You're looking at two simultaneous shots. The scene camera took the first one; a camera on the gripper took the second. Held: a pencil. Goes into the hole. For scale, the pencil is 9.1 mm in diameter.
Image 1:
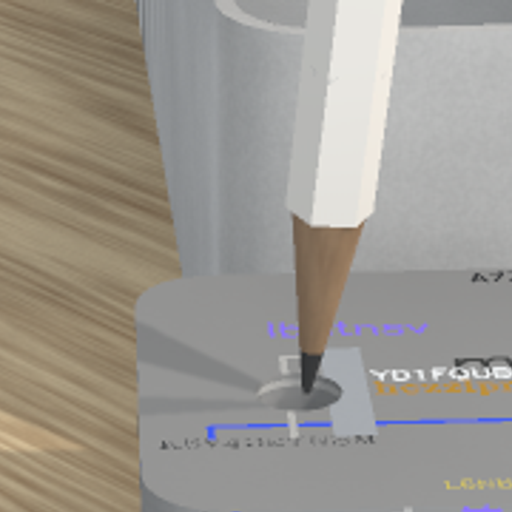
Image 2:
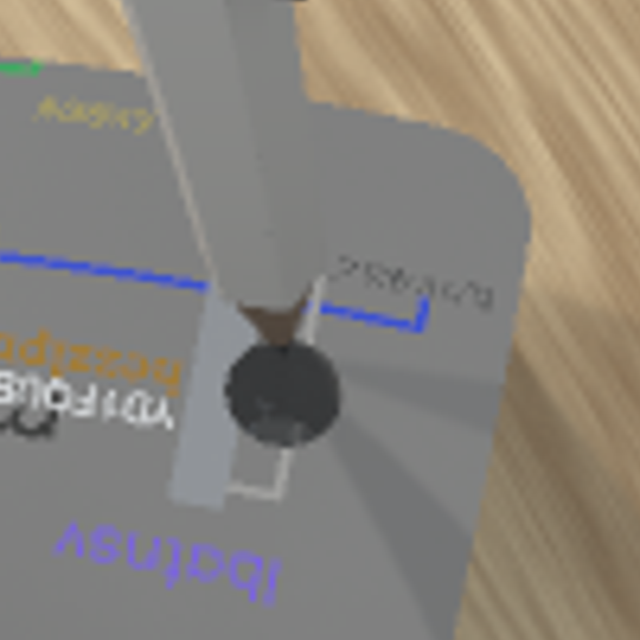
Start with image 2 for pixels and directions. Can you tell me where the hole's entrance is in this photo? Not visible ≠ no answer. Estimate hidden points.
(283,392)
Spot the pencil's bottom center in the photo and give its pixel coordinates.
(283,350)
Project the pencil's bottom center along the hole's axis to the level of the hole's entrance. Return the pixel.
(282,354)
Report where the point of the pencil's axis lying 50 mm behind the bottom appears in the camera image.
(226,90)
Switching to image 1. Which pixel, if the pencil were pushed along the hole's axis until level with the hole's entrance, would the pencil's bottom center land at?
(306,404)
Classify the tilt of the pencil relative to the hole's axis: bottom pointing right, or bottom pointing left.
left
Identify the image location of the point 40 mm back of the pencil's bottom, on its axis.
(350,37)
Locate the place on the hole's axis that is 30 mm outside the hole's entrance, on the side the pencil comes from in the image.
(301,125)
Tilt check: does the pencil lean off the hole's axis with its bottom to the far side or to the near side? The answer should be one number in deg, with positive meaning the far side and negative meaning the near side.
4.6
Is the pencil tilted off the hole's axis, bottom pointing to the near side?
no
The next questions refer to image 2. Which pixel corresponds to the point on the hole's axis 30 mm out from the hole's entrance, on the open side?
(289,307)
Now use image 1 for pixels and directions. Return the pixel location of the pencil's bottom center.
(306,392)
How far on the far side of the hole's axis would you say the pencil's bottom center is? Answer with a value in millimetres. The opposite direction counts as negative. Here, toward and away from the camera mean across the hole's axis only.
-3.2
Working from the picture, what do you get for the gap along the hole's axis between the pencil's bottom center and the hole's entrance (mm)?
1.5 mm
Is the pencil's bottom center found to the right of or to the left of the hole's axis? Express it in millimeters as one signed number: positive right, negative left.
0.9
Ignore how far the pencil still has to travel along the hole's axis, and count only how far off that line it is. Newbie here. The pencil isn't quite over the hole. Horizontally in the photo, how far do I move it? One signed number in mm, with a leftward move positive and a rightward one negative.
+0.9 mm
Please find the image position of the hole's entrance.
(298,391)
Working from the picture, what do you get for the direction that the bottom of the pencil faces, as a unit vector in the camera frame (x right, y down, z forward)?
[-0.08, 0.79, 0.60]
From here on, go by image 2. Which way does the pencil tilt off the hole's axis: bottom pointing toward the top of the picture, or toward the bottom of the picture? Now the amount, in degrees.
down, 5.8°
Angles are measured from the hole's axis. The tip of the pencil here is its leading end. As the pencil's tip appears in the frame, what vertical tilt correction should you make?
Tip tilted up
